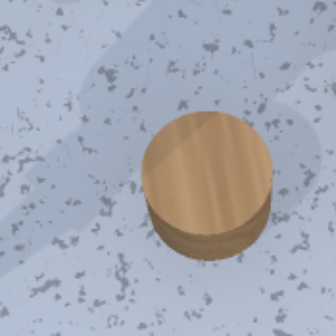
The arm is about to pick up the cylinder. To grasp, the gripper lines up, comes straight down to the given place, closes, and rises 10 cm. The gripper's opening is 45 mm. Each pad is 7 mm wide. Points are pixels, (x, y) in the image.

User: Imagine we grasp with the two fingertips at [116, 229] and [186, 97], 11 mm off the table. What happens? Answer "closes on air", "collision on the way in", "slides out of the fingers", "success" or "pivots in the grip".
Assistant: slides out of the fingers
